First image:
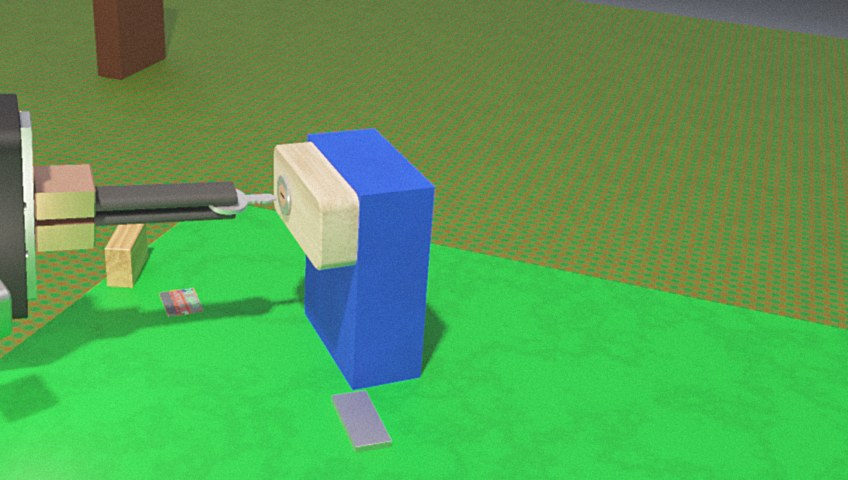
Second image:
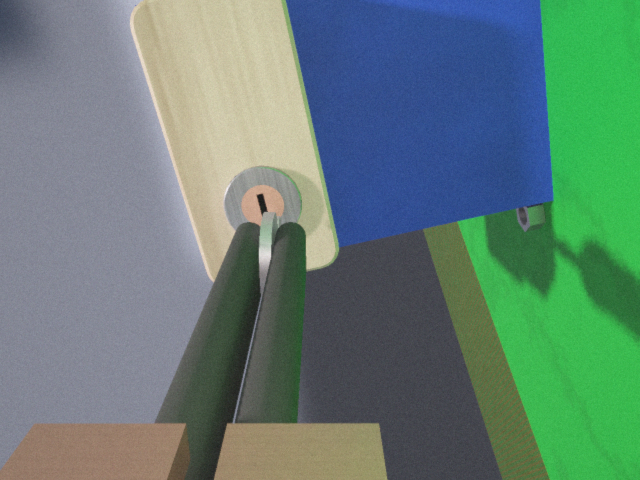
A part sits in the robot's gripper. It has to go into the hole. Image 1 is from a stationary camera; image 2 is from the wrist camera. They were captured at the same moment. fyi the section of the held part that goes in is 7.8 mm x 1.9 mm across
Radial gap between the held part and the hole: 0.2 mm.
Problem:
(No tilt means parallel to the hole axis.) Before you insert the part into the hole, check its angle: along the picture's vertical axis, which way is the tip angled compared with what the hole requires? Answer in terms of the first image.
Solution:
Down

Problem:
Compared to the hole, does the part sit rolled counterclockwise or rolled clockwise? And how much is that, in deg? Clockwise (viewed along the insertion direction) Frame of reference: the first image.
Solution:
clockwise, 12°

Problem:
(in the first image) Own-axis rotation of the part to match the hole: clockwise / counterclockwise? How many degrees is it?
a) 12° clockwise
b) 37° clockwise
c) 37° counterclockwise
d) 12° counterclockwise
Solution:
d

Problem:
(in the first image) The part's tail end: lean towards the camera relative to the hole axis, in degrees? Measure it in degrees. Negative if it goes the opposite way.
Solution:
0

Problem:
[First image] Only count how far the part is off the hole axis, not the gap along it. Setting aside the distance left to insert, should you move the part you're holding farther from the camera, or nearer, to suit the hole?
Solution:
Nearer

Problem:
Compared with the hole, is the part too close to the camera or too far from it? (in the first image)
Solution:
Too far

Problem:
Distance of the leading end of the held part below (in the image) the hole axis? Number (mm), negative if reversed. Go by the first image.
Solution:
1.5
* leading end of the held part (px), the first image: [276, 198]
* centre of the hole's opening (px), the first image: [282, 195]
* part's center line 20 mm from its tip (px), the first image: [244, 200]
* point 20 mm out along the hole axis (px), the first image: [250, 198]
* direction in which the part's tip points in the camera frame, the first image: [0.92, -0.06, 0.38]
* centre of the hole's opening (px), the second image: [262, 205]
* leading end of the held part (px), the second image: [278, 219]
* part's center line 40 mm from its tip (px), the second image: [266, 272]
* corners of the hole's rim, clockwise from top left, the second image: [256, 194], [263, 193], [269, 216], [262, 218]
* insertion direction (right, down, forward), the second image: [-0.05, -0.33, 0.94]
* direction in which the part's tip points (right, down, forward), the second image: [0.00, -0.37, 0.93]
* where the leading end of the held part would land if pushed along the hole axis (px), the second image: [278, 217]
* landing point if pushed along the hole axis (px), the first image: [280, 198]

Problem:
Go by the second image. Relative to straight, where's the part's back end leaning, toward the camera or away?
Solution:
It's leaning away from the camera.

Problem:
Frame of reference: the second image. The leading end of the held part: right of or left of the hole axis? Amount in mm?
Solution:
right, 5.6 mm

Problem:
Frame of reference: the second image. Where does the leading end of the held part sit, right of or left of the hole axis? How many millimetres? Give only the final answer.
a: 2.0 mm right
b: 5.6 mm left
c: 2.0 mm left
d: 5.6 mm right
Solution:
d
